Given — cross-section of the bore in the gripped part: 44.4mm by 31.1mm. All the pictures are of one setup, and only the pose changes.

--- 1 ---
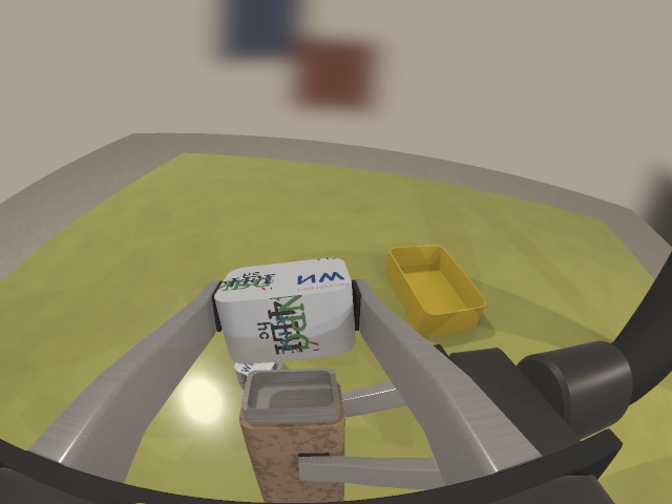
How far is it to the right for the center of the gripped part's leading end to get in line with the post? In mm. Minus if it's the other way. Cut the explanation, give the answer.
-3

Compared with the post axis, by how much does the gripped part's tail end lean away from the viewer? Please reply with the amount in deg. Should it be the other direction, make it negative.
0.8

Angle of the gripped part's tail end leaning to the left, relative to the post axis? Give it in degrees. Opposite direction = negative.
4.5

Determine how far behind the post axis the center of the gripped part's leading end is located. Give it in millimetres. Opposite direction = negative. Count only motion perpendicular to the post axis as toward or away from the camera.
0
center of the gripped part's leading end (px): x=292, y=335
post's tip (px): x=290, y=388
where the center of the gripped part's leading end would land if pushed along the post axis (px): x=297, y=388
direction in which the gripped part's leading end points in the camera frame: [0.09, 0.95, 0.29]

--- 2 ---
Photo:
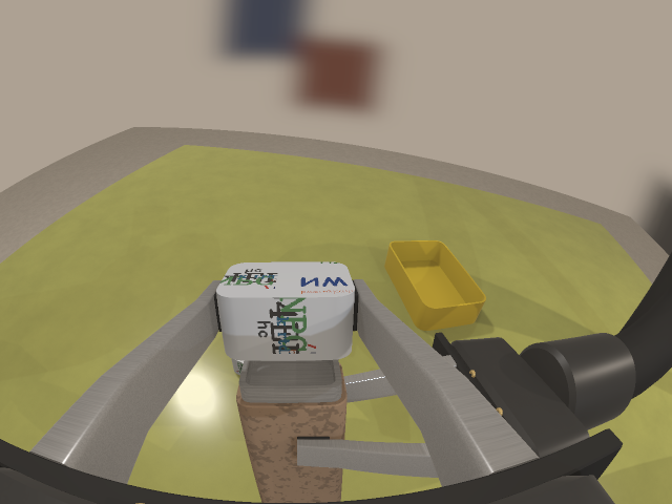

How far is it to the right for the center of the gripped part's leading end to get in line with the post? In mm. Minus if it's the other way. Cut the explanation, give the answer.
0

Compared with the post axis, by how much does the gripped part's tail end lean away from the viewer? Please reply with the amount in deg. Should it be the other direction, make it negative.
0.0

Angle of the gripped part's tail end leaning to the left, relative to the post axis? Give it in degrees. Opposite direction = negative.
0.0

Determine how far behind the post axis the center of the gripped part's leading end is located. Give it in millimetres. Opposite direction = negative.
0
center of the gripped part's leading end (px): x=288, y=335
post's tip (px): x=290, y=366
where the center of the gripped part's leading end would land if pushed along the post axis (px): x=290, y=366
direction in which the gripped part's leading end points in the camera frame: [-0.02, 0.95, 0.30]

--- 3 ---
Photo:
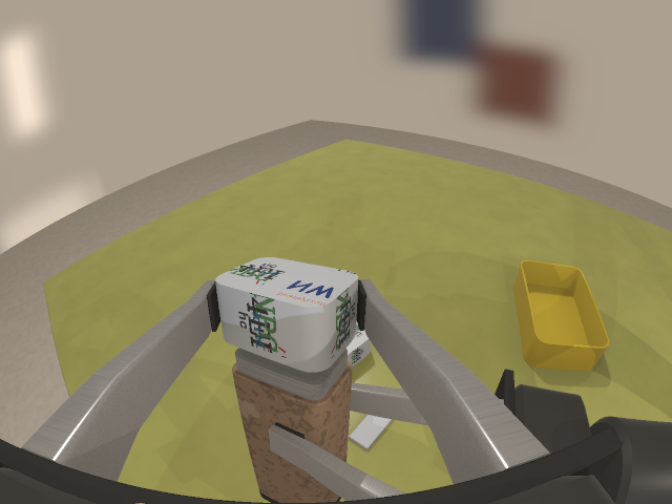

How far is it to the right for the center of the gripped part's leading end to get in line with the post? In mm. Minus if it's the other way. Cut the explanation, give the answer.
0

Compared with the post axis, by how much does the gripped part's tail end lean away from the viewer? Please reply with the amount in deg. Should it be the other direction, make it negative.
0.2

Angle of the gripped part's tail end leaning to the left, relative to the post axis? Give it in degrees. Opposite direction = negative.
0.2

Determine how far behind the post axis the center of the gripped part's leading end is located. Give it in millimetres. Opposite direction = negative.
0
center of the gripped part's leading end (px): x=289, y=335
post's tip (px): x=290, y=352
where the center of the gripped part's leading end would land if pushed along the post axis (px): x=290, y=352
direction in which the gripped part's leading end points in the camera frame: [-0.02, 0.96, 0.29]

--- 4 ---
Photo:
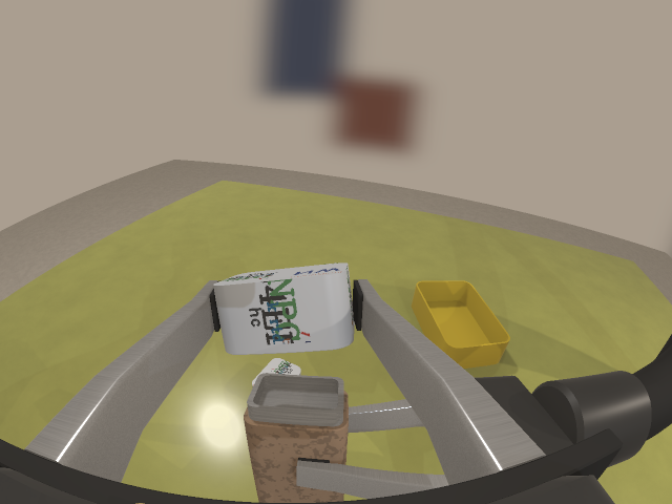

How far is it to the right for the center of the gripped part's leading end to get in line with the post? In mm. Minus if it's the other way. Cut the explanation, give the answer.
1

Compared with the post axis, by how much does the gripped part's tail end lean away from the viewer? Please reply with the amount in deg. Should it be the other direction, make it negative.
7.5

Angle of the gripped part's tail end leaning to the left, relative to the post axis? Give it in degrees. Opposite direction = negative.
7.1

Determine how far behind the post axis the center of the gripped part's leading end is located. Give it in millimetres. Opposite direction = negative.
-8
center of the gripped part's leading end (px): x=292, y=336
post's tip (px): x=297, y=391
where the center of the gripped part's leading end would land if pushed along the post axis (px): x=295, y=401
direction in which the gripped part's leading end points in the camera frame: [0.12, 0.99, 0.07]

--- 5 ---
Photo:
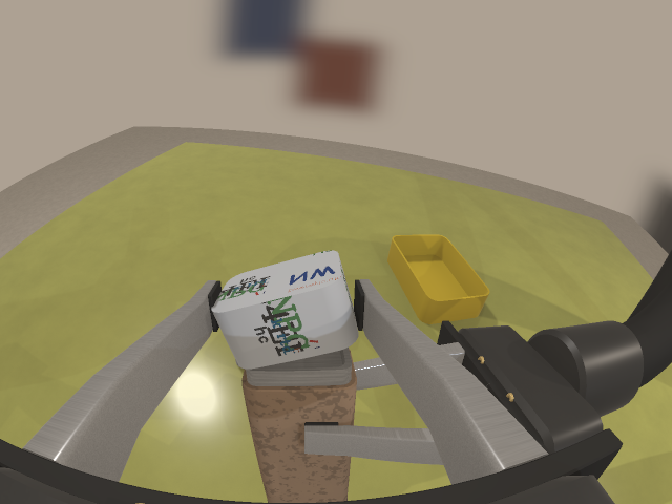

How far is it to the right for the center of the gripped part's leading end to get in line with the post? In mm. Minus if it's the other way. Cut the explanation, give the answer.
0

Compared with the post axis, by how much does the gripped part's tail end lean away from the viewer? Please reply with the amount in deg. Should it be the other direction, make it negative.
-0.4

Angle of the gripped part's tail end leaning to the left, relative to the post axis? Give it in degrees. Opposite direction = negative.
16.2

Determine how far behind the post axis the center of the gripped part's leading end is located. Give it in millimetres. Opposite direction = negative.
0
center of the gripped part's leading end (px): x=297, y=334
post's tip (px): x=298, y=349
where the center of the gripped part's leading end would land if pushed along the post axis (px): x=298, y=349
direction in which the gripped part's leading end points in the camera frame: [0.26, 0.91, 0.33]

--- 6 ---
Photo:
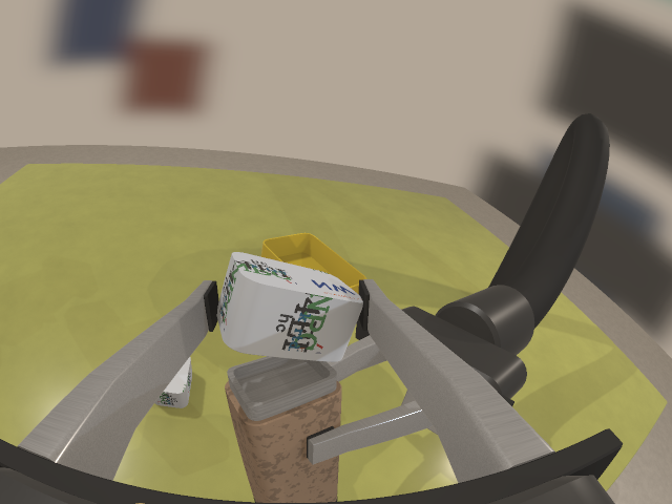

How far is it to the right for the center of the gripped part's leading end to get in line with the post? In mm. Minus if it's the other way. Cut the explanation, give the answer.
0

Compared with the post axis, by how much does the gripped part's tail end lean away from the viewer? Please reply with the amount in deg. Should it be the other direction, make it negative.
5.3

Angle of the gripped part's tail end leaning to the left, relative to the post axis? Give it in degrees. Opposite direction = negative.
-19.5

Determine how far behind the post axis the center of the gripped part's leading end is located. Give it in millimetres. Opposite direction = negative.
0
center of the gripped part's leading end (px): x=278, y=335
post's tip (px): x=281, y=373
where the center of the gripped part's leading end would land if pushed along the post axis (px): x=281, y=373
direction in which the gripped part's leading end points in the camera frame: [-0.33, 0.93, 0.13]

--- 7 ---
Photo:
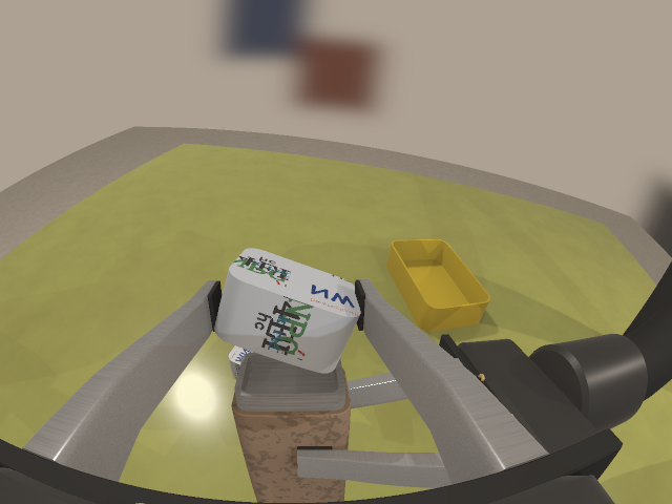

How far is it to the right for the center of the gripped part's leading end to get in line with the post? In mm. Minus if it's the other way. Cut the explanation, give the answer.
4

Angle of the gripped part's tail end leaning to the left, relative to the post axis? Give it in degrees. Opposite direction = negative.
-19.3

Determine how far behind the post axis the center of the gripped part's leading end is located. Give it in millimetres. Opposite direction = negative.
10
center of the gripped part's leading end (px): x=278, y=333
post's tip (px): x=290, y=372
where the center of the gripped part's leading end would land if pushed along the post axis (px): x=280, y=359
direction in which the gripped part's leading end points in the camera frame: [-0.35, 0.90, 0.27]

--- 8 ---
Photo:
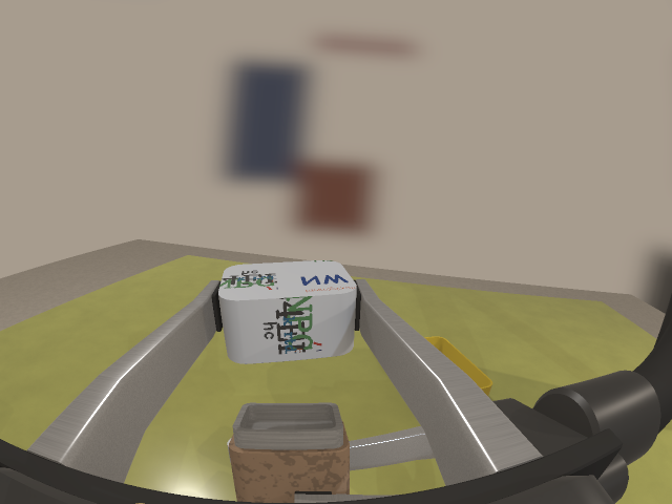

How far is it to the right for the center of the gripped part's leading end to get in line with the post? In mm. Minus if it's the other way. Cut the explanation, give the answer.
-1

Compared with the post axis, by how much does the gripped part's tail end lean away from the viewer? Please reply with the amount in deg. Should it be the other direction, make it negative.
-21.6

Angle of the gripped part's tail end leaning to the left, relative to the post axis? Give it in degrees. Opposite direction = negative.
1.5

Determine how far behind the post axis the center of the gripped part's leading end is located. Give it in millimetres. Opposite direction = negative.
6
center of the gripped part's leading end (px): x=288, y=335
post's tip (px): x=288, y=416
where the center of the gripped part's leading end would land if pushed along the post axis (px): x=291, y=410
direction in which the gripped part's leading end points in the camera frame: [-0.02, 0.95, 0.30]
